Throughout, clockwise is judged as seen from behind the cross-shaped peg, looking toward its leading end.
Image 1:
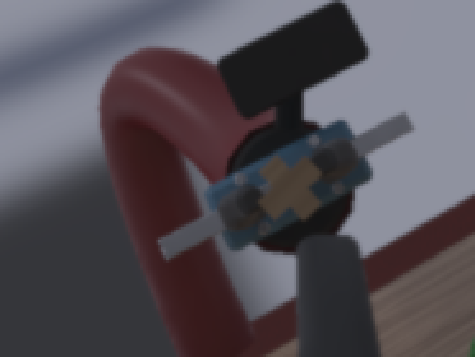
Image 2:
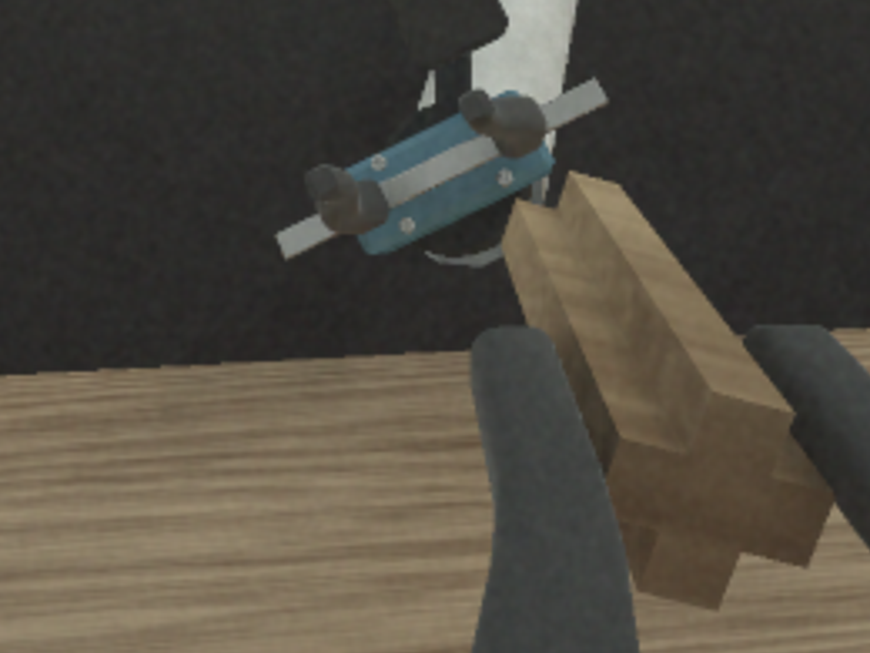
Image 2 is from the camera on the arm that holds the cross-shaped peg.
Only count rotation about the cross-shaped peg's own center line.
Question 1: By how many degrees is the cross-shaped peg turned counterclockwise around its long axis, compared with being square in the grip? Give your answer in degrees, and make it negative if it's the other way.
-16
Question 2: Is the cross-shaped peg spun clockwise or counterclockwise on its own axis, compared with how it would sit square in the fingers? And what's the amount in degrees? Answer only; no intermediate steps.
16 degrees clockwise
